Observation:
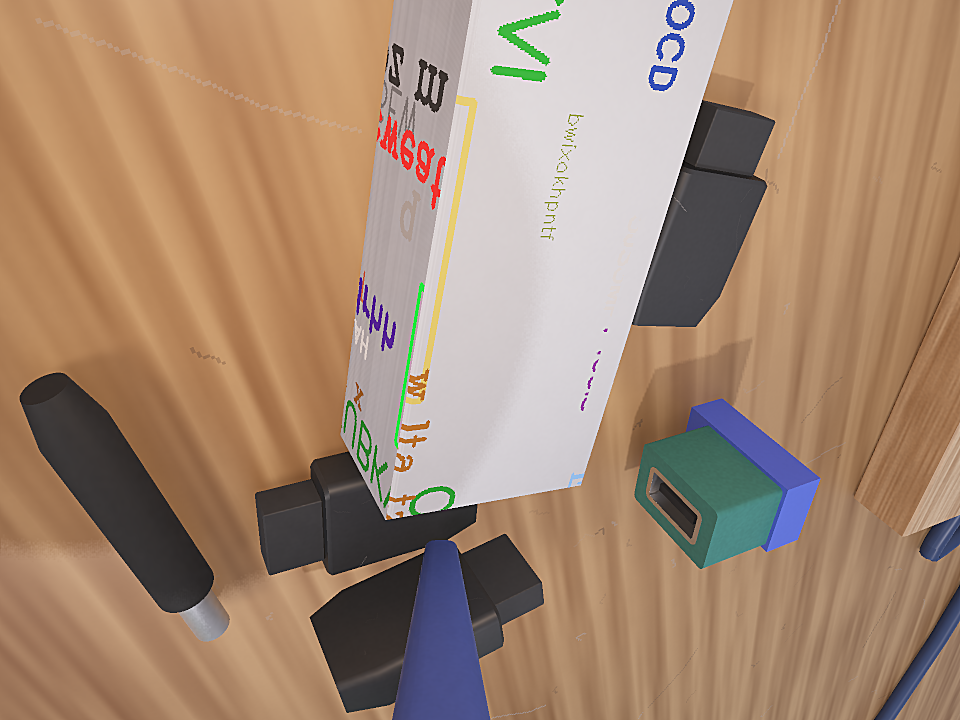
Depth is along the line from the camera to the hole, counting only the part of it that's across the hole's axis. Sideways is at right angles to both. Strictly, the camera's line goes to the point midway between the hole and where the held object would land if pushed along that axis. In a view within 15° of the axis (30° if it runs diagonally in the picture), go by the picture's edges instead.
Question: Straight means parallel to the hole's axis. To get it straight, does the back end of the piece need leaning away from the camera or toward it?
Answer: Toward the camera

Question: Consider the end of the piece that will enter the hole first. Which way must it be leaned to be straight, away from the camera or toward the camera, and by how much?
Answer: Away from the camera, 6.7°

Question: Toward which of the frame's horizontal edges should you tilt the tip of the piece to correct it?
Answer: Toward the bottom edge

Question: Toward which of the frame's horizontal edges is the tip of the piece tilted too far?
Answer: Toward the top edge

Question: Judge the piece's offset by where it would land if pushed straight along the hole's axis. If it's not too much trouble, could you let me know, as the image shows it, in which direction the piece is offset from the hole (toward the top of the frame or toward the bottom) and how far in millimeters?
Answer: Toward the bottom of the frame, 2 mm

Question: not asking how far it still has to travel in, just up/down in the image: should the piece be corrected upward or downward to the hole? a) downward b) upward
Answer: b
